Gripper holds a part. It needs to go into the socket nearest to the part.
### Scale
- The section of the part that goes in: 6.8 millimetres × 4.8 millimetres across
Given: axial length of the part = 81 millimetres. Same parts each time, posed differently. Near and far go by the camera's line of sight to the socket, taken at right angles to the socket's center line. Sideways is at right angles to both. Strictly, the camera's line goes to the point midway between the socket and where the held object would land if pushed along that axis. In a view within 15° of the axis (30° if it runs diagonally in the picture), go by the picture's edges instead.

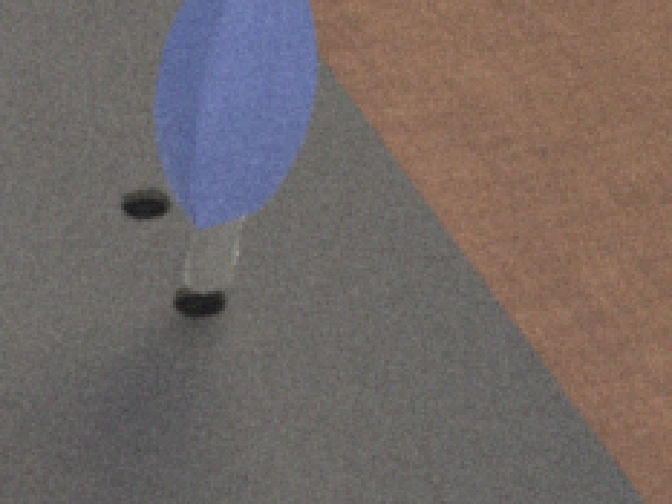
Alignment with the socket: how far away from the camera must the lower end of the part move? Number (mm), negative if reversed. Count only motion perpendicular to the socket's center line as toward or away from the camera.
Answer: -0.2

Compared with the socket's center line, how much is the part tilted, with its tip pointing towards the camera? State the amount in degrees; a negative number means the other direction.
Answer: 1.9

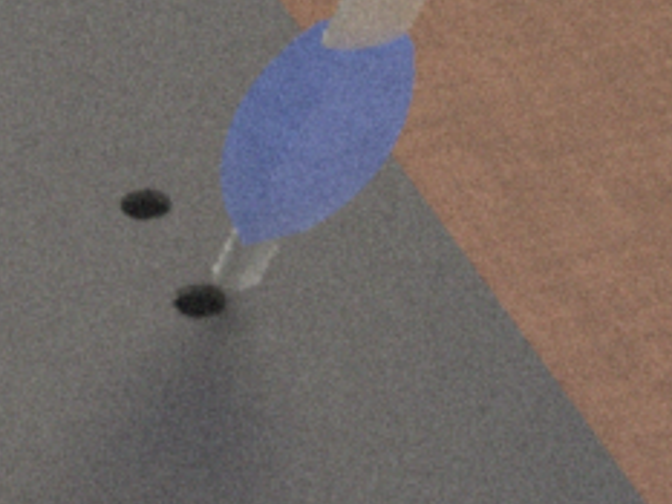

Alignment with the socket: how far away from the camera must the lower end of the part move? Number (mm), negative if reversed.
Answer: -2.9

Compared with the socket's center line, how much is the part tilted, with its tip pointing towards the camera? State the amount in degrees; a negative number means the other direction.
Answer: -6.8

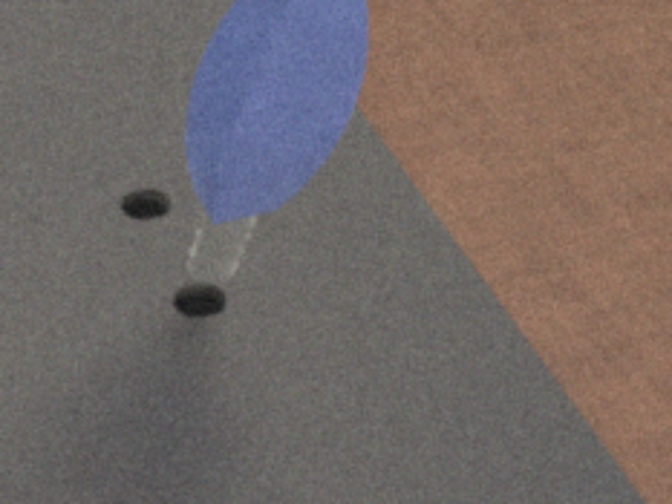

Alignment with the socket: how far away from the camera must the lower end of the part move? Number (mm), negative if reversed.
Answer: 0.0

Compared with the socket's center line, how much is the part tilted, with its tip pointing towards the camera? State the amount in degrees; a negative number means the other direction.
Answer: 0.0

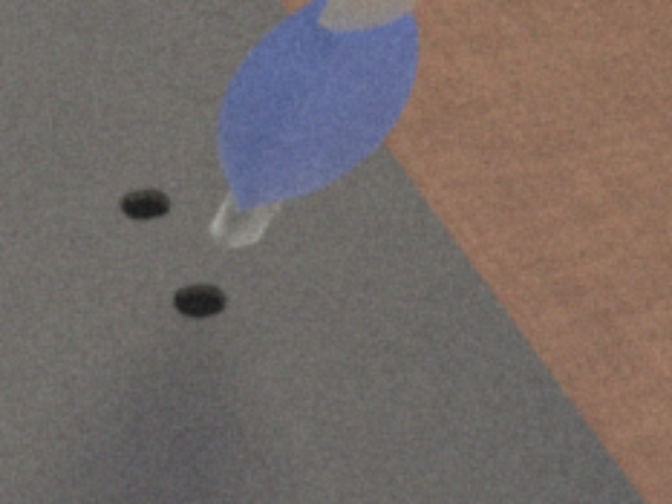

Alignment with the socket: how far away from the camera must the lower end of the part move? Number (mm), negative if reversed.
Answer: -3.1

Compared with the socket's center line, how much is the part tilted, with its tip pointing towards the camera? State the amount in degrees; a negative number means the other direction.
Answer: -14.2

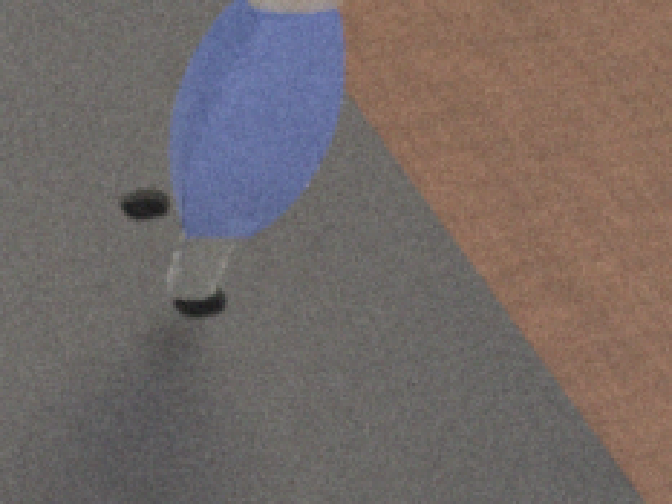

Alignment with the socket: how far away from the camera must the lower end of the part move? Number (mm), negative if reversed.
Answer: 2.9

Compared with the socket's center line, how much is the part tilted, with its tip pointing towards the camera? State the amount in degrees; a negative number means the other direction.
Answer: -0.6

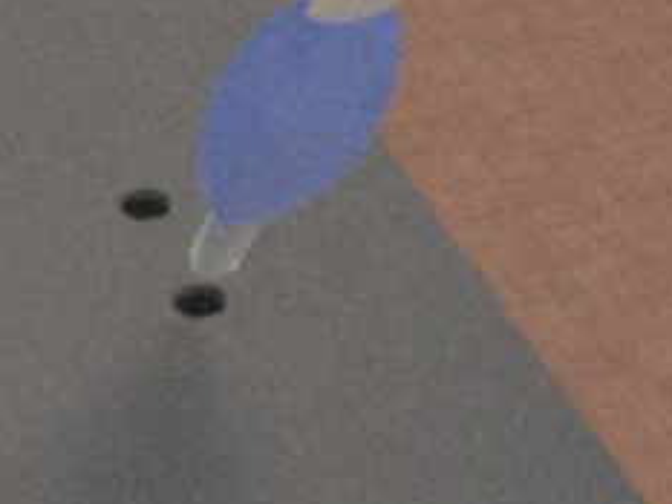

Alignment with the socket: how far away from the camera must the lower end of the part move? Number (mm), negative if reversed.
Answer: 1.6

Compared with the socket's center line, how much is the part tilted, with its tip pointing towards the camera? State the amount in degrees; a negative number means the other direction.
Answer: -6.7

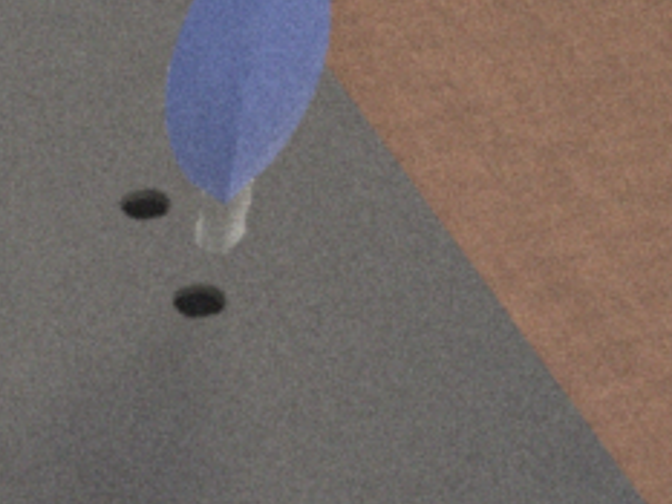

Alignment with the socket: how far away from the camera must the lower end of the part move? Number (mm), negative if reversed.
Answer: -1.4

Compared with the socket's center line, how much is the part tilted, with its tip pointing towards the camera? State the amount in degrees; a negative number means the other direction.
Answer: -7.7
